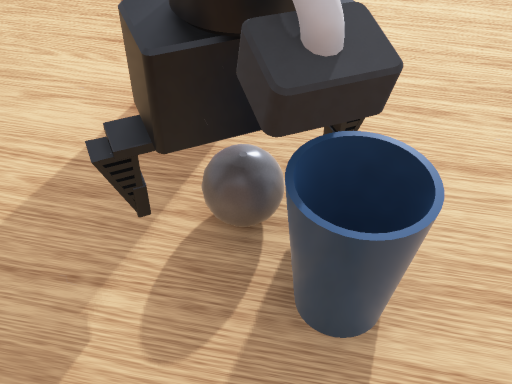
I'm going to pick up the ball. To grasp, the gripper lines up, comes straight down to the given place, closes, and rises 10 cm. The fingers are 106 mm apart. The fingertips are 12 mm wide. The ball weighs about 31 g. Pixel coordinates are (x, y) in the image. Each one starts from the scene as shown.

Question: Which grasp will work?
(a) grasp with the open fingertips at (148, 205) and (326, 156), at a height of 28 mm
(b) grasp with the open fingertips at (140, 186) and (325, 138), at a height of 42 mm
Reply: (a)
